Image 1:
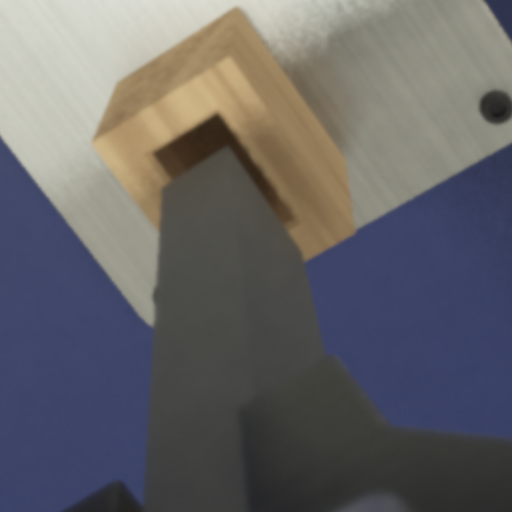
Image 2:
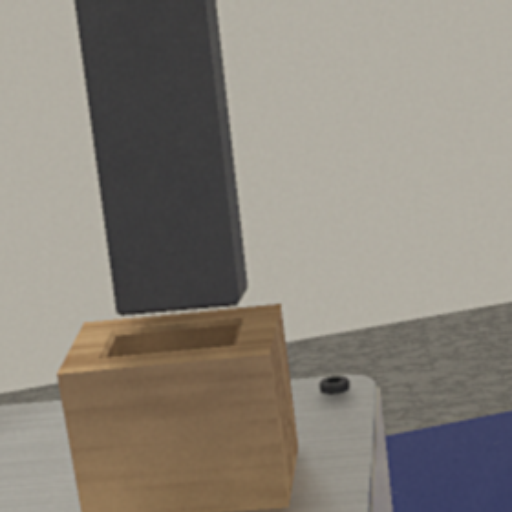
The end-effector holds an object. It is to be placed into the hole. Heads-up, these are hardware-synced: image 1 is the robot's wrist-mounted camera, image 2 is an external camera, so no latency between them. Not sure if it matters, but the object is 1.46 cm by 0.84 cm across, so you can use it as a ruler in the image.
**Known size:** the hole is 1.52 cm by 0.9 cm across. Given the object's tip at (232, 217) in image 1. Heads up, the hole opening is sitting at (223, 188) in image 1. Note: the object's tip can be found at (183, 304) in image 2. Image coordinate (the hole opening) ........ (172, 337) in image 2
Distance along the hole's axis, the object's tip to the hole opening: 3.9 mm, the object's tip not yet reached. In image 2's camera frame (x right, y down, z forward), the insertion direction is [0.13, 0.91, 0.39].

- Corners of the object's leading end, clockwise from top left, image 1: (168, 186), (226, 150), (295, 248), (238, 283)
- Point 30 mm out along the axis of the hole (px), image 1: (203, 350)
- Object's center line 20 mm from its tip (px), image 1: (241, 314)
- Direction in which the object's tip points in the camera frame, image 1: [0.00, -0.22, 0.98]
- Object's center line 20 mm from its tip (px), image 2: (162, 133)
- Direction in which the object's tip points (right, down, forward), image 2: [0.12, 0.95, 0.30]
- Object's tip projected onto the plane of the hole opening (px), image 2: (188, 335)
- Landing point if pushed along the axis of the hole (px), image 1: (233, 200)
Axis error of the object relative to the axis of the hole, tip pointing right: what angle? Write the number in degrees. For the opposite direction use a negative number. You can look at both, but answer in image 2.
-1
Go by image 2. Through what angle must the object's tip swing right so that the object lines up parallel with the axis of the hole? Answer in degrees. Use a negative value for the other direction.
1
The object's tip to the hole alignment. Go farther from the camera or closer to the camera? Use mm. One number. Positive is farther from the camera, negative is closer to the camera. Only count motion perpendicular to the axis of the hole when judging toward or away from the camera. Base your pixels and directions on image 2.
0.2
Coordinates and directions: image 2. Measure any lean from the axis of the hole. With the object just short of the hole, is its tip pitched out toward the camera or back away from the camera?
Out toward the camera
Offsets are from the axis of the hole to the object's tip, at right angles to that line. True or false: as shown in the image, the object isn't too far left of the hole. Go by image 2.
True
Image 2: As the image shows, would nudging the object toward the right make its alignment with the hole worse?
Yes
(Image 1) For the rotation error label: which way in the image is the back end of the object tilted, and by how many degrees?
Right, 5°
